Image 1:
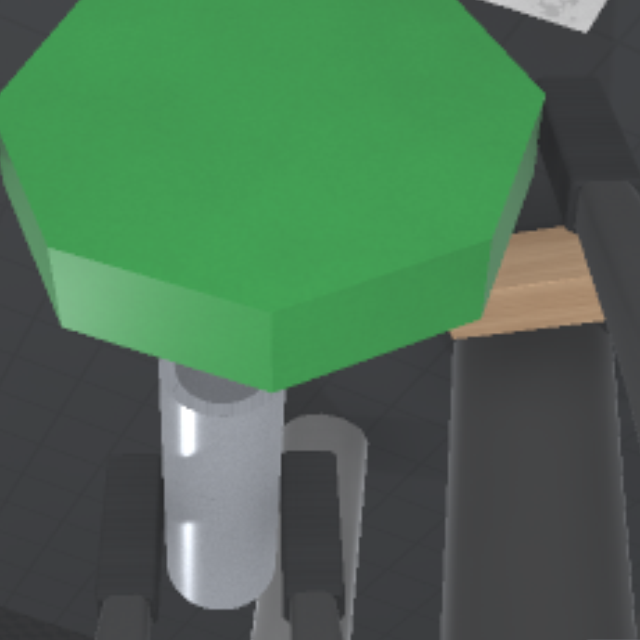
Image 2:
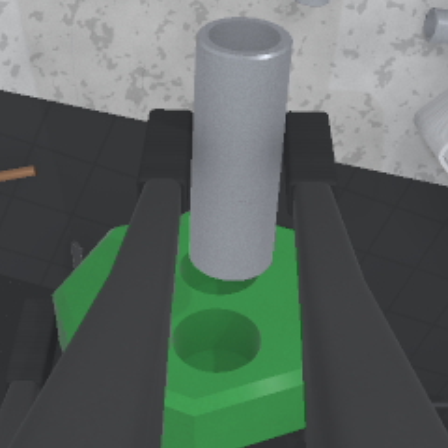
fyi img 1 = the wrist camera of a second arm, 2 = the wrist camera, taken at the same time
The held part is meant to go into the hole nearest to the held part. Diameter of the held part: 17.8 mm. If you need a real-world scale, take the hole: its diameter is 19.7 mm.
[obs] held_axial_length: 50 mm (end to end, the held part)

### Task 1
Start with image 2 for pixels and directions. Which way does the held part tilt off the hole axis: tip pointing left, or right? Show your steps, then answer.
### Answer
Tip at (230, 252)
50 mm back along its center line: (244, 36)
If it were straight, that would be at (233, 36)
The difference has a component of 11.4 px right
At about 5.47 px/mm, that's 11.4 / 5.47 = 2.1 mm
Its rear end leans asin(2.1 / 50) = 2° that way, so its tip points left
Answer: Left
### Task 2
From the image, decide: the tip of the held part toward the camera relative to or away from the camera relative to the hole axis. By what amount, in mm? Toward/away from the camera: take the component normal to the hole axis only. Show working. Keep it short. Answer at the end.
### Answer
Image 2: tip at (230, 252), hole at (216, 339)
Image 1: tip at (222, 364), hole at (238, 279)
Let g be the gap along the axis, d the offset away from image 2's camera, and s the offset to the right in image 2
s ≈ 2.9 mm
In image 2 it looks 17.7 mm out along the axis: 0.72 g + 0.7 d - 0.01 s = 17.7
In image 1 it looks 11.6 mm out along the axis: 0.68 g - 0.74 d - 0.04 s = 11.6
Solving: g = 21.1 mm, d = 3.6 mm
Answer: 3.6 mm away
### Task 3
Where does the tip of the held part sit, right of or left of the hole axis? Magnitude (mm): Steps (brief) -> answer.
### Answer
Tip at (230, 252), hole at (216, 339)
Gap along the axis ≈ 21.2 mm
Pushed straight in, it lands at (229, 327)
Its miss has a component of 13.1 px right
Scale that way ≈ 4.5 px/mm
Offset = 13.1 / 4.5 = 2.9 mm
Answer: 2.9 mm right
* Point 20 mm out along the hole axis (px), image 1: (242, 379)
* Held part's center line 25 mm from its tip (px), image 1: (221, 470)
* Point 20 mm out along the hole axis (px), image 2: (216, 268)
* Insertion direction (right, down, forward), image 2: [0.01, 0.86, 0.51]
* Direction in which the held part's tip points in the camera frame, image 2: [-0.04, 0.86, 0.51]
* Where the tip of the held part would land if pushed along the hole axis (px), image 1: (216, 258)
